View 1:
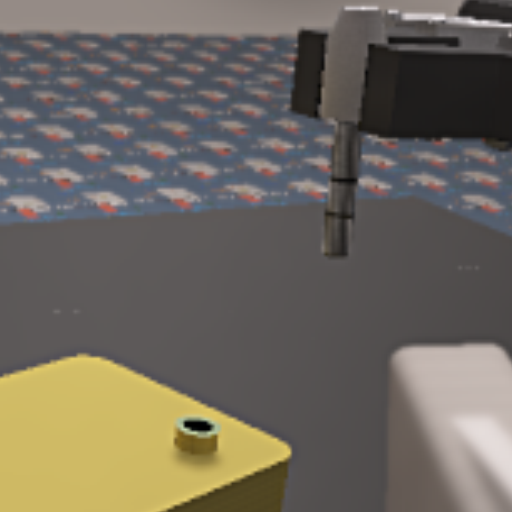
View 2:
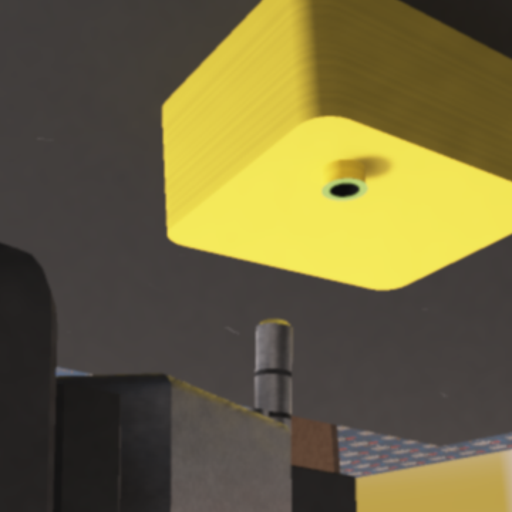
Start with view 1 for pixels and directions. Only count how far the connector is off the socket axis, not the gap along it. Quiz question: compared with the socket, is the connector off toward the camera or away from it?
Away from it

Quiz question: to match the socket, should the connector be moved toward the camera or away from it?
Toward it

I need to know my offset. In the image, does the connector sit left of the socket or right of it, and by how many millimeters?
Right of it, 23.9 mm

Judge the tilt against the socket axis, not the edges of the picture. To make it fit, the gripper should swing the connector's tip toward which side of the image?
Left

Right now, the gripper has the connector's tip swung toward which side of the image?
Right

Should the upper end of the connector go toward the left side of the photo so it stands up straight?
No

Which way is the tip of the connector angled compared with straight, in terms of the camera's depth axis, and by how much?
Toward the camera, 4°

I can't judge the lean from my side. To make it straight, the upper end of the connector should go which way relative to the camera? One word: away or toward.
toward
